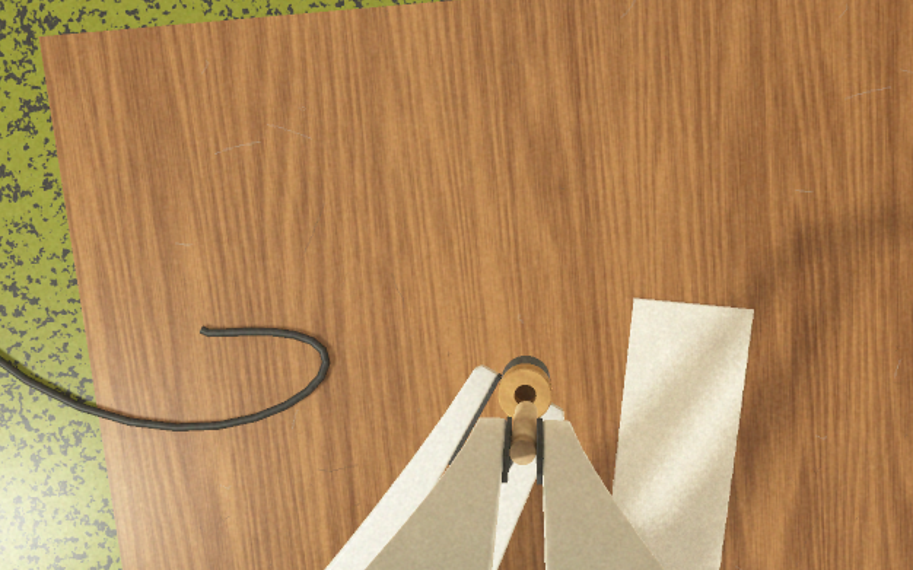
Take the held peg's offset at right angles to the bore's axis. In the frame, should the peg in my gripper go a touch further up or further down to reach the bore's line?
up

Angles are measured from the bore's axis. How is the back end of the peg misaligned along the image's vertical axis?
Tilted down

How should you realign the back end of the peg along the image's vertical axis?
Tilt it up

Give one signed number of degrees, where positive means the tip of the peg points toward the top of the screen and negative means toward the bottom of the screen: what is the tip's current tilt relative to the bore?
6
